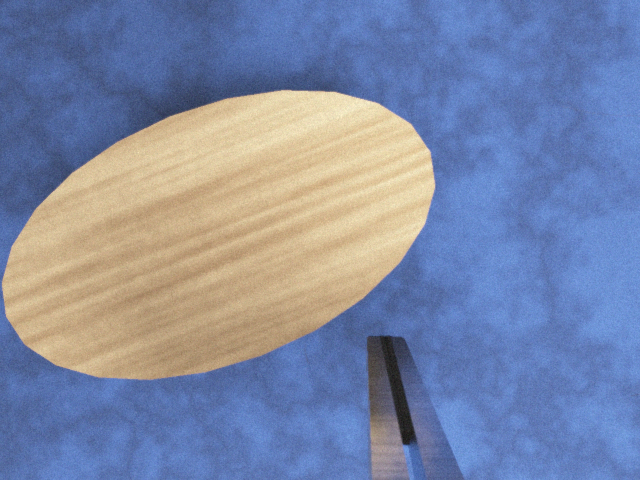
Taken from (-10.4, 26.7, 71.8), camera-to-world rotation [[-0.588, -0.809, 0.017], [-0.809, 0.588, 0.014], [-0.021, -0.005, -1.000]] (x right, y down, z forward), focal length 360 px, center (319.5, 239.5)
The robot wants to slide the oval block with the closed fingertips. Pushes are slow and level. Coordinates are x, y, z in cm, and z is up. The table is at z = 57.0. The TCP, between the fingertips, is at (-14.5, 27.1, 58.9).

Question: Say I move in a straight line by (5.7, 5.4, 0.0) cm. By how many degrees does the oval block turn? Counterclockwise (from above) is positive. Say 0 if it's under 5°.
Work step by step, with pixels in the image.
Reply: The push goes from (384, 341) to (169, 299).
In the image, it goes mostly left.
The center of mass is at (232, 236).
The push's line passes below the center of mass.
Pushing left, below the center of mass, turns it clockwise.
Answer: -23
